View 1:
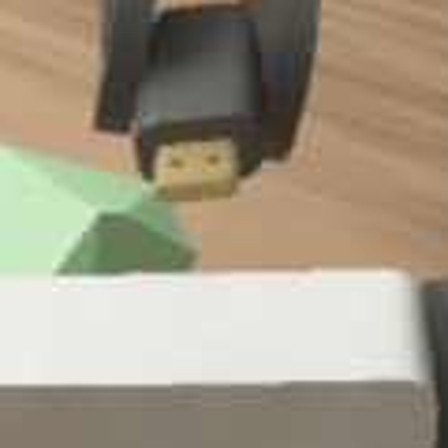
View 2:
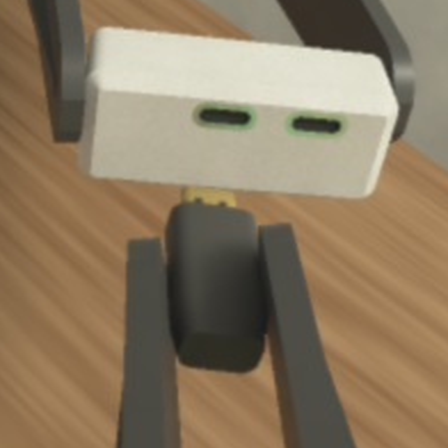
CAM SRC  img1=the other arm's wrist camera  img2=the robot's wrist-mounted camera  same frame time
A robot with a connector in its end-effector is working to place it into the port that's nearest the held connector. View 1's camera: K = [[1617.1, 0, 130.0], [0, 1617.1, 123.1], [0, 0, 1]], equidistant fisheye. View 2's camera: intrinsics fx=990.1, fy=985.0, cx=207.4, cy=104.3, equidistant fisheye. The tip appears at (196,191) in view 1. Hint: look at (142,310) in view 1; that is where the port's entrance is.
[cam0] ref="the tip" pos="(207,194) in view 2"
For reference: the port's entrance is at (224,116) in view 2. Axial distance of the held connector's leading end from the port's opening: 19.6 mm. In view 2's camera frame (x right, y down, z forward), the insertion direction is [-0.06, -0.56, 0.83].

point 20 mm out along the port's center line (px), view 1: (154,180)
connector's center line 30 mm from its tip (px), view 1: (203,40)
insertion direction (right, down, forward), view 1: [-0.06, 0.53, -0.85]
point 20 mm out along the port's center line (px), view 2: (234,192)
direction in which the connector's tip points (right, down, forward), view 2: [-0.06, -0.56, 0.83]
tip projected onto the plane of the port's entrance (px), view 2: (200,119)
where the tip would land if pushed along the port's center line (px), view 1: (189,319)

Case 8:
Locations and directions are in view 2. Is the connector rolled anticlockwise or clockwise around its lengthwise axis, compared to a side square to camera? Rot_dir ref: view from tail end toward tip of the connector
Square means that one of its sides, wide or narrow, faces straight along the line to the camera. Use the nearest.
clockwise

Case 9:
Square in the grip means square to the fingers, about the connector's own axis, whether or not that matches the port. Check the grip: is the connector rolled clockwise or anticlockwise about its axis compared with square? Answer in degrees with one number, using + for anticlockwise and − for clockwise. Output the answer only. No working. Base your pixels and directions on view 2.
-18

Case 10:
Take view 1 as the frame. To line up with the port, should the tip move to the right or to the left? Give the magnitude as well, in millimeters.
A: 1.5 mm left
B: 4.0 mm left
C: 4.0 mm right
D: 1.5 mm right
B

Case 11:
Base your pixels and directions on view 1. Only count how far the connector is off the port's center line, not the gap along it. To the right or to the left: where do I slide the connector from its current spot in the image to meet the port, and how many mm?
To the left, 4.0 mm

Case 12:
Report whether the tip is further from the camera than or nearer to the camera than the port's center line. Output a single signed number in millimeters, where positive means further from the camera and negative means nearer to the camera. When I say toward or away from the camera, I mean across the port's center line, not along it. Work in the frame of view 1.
0.6

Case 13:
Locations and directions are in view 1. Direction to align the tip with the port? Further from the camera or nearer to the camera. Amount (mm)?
nearer, 0.6 mm
